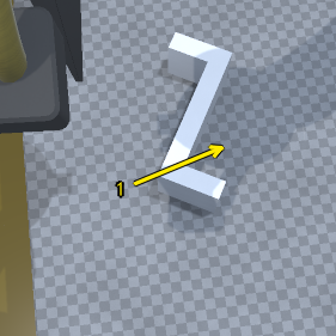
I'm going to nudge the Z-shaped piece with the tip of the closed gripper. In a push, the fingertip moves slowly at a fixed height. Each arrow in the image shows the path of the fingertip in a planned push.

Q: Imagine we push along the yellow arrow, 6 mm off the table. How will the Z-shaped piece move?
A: It slides, and turns counterclockwise by about 35° (seen from above).
